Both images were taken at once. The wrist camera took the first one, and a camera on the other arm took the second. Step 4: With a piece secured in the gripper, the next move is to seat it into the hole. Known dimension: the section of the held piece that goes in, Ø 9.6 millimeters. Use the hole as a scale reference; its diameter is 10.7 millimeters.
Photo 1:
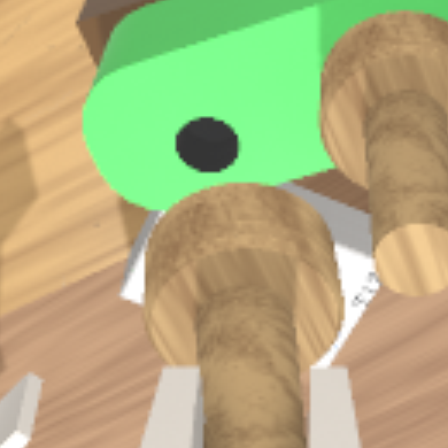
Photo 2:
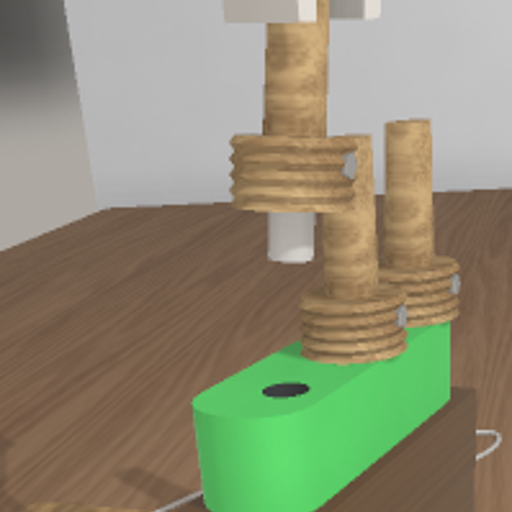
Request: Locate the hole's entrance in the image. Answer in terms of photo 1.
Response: (207, 145)

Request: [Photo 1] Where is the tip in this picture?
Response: (236, 217)

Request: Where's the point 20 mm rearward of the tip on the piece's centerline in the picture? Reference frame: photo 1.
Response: (243, 305)

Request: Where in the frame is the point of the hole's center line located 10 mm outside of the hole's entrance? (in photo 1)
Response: (201, 177)

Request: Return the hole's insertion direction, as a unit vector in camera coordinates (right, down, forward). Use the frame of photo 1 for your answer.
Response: [0.06, -0.44, 0.90]

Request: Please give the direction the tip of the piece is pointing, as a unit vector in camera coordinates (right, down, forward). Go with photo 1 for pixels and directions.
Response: [-0.06, -0.46, 0.89]

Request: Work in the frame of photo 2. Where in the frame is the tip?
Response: (290, 259)

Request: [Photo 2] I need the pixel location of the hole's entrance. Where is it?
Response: (285, 390)

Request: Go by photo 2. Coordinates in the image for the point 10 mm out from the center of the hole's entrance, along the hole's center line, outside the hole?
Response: (282, 344)

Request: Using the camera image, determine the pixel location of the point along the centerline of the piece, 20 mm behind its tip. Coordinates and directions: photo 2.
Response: (293, 156)

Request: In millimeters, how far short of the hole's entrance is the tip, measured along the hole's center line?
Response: 26 mm

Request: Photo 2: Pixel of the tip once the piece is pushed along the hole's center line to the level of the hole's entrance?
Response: (298, 379)

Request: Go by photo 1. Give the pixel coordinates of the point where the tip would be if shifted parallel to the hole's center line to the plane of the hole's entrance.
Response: (248, 127)

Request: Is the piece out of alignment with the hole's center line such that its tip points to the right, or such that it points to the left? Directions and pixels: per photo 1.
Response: left

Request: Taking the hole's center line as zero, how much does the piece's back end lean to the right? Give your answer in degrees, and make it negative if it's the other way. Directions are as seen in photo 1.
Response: 7

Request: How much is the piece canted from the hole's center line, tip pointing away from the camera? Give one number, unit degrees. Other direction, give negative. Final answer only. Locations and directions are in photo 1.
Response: 0

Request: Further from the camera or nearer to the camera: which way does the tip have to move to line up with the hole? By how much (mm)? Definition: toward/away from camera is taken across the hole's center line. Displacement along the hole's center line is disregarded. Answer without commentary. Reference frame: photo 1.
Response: 5 mm further

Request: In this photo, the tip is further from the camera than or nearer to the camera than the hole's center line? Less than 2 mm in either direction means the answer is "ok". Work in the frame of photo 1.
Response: nearer

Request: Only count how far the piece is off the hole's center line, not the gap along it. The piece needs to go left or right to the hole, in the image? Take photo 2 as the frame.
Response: Left

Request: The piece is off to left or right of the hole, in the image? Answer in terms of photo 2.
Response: Right

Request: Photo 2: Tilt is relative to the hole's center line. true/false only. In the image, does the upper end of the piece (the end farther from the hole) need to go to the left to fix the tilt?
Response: true
